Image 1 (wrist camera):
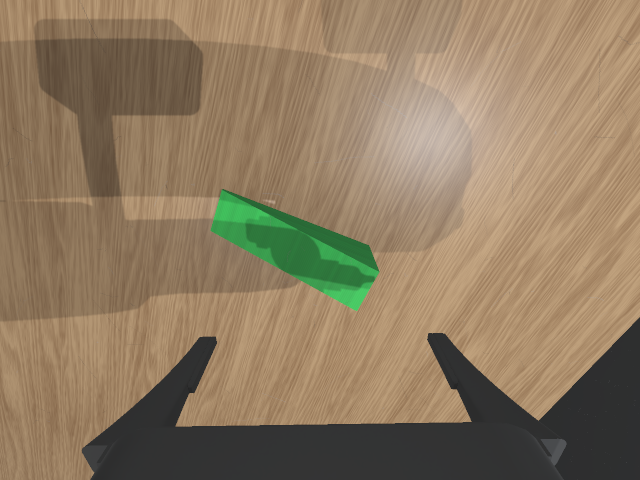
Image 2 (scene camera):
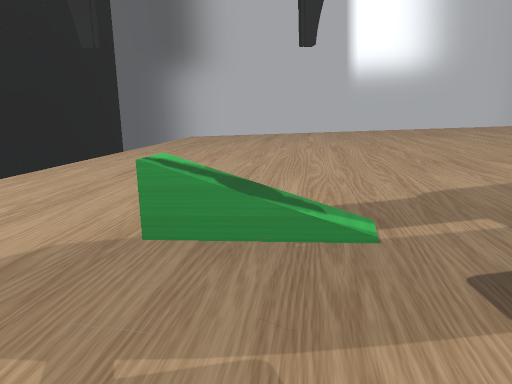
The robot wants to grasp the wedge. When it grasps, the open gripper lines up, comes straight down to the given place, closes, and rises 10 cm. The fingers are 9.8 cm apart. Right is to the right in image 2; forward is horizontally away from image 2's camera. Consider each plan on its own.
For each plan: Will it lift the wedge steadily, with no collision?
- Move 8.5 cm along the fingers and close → No
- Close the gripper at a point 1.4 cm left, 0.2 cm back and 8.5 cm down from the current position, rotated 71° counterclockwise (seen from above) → Yes
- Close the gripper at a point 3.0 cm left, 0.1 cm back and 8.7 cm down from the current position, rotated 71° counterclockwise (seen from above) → Yes
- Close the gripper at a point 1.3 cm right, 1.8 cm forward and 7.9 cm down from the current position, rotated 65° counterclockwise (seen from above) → Yes
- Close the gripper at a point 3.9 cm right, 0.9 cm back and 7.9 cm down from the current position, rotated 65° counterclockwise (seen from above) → Yes
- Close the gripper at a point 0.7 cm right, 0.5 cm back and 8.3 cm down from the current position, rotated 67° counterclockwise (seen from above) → Yes
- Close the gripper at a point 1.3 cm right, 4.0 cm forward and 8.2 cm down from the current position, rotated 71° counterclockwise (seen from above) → No
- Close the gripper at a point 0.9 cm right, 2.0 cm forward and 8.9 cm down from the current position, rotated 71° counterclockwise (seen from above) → Yes
